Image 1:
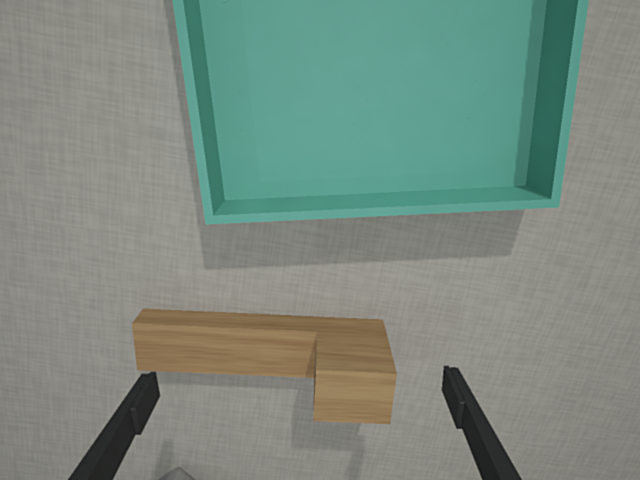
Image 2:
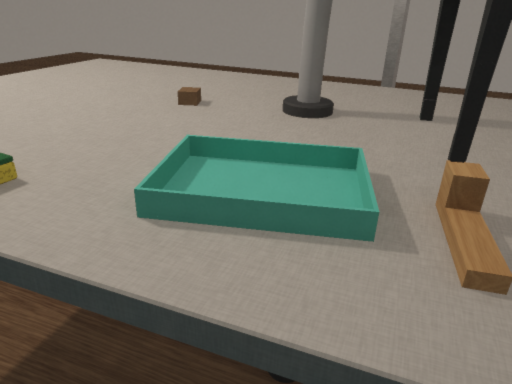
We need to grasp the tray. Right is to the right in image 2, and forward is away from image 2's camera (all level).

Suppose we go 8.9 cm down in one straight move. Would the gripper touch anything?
Yes
